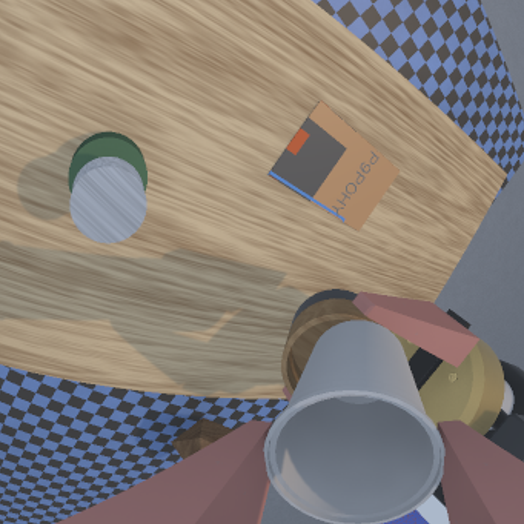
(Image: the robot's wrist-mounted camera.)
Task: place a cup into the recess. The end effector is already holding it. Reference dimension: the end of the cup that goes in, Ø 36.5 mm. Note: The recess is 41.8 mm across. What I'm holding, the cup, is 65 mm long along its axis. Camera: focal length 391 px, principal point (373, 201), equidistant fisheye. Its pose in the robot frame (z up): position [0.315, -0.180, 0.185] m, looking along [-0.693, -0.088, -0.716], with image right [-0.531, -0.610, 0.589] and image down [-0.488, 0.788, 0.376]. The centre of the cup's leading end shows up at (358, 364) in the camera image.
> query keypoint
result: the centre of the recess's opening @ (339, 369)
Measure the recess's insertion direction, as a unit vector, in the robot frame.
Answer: [-0.64, 0.00, -0.77]
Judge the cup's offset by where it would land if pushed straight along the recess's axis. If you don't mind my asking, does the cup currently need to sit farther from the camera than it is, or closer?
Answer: farther
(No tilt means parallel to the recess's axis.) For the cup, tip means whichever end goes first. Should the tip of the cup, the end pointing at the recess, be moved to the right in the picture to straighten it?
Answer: No
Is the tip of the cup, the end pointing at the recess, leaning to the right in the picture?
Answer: Yes
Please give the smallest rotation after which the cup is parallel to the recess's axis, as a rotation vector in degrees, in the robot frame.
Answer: [3, -4, -2]
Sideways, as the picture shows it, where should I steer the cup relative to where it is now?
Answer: Further left
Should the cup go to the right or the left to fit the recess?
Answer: It should go to the left.
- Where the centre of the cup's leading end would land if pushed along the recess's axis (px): (357, 361)
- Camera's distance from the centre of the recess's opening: 15.9 cm
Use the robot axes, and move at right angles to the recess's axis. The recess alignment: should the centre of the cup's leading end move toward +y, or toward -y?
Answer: +y
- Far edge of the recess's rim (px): (346, 413)
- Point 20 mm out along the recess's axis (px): (341, 391)
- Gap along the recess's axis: 0.0032 m
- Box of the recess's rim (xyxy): [286, 319, 391, 414]
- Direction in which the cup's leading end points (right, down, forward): [-0.02, 0.02, 1.00]
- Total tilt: 5.6°
